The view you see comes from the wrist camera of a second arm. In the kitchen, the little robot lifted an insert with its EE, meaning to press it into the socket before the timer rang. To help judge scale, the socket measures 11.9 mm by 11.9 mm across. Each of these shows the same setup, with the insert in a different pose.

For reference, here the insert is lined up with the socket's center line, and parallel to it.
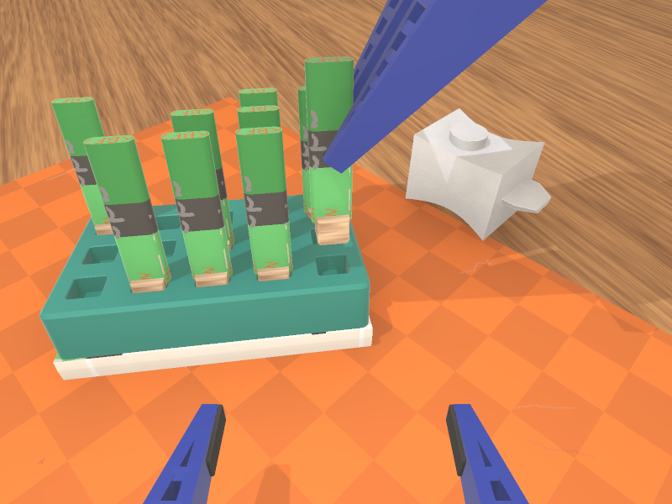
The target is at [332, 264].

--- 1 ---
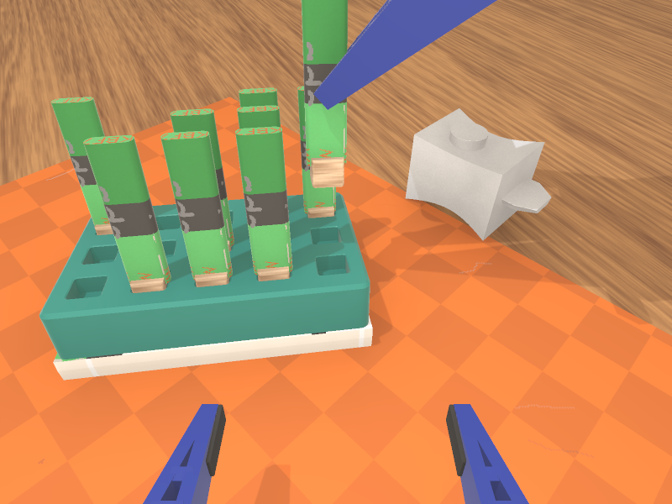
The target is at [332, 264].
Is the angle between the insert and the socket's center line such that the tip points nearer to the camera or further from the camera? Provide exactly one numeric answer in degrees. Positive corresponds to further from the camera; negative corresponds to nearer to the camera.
-7.5

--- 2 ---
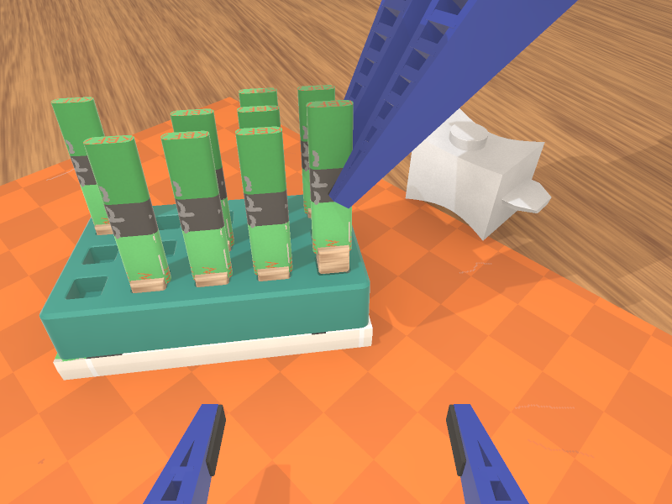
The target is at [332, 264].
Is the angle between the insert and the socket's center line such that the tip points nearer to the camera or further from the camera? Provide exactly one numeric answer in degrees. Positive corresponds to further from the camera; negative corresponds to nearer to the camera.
0.0

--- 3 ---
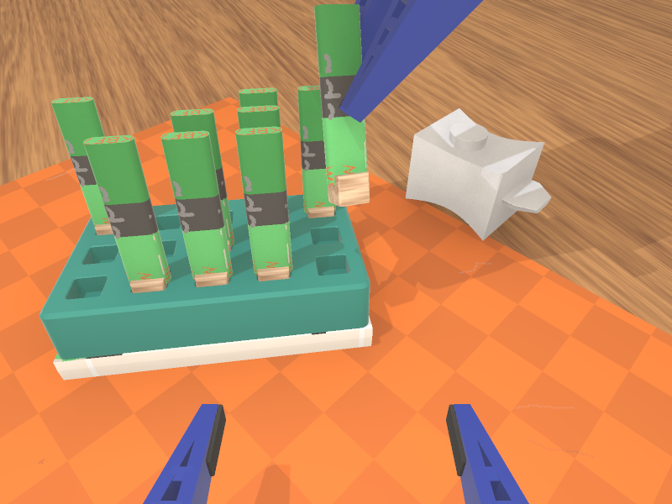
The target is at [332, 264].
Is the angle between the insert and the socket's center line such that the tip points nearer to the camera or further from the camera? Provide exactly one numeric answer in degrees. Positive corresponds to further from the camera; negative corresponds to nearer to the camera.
-18.1

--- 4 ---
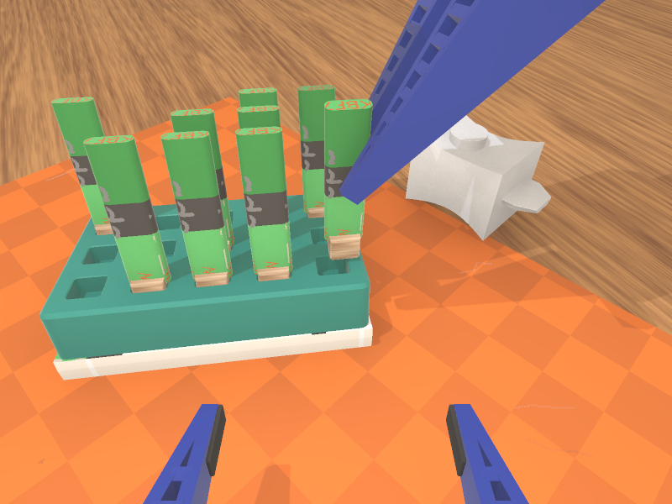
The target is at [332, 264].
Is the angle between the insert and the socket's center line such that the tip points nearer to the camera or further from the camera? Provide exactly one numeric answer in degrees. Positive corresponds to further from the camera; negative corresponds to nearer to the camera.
10.7
